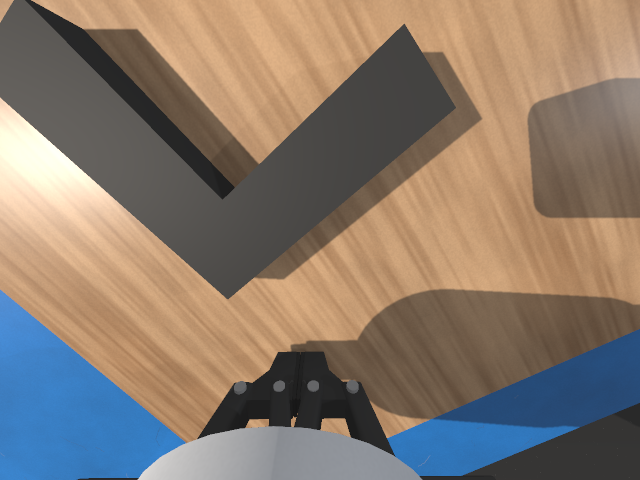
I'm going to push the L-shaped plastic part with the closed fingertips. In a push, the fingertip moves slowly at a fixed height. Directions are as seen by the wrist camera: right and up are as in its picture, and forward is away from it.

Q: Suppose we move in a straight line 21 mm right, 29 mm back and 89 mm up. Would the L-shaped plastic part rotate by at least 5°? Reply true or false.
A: true

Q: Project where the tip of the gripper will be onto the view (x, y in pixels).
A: [352, 150]

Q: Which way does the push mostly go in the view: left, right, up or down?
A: up

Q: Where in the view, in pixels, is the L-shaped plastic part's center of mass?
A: [232, 166]
